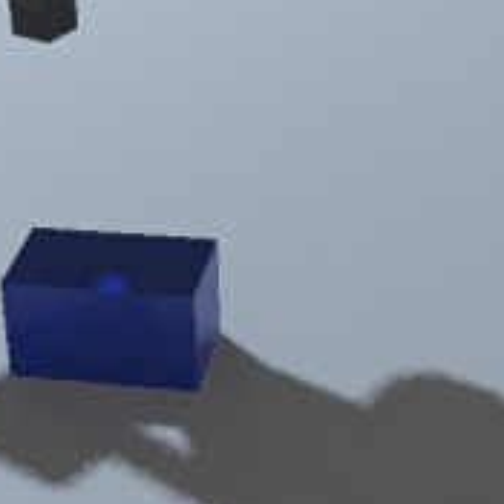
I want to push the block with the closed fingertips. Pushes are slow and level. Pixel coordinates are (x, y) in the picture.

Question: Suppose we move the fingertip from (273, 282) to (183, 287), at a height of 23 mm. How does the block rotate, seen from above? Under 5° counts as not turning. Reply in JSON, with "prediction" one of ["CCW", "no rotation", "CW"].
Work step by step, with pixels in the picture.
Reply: In the picture, it goes mostly left.
The center of mass is at (113, 307). Projected to the push's height, it's at (112, 289).
The push's line passes through the center of mass.
Pushing left, through the center of mass, slides it with almost no turn.
Answer: {"prediction": "no rotation"}
